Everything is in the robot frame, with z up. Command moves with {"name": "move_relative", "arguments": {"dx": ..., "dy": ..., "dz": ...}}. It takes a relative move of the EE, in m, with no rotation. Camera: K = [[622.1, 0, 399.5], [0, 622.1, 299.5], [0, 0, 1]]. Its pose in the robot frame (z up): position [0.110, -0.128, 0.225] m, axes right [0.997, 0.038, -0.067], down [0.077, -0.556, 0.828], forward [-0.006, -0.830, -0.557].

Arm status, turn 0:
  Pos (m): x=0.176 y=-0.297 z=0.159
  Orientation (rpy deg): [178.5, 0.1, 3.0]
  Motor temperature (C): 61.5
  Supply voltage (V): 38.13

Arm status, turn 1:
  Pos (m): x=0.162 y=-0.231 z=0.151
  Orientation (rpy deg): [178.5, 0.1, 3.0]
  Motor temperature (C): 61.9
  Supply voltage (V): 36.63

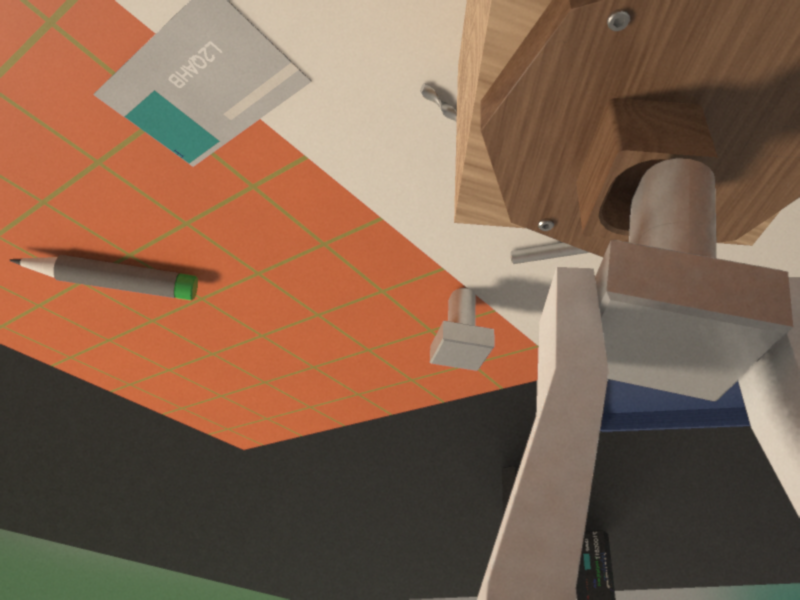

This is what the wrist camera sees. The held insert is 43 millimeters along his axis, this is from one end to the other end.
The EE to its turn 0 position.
{"name": "move_relative", "arguments": {"dx": 0.014, "dy": -0.066, "dz": 0.008}}
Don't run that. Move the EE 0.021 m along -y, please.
{"name": "move_relative", "arguments": {"dx": 0.000, "dy": -0.021, "dz": 0.000}}
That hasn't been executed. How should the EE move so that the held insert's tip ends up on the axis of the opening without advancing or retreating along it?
{"name": "move_relative", "arguments": {"dx": -0.002, "dy": -0.009, "dz": 0.000}}
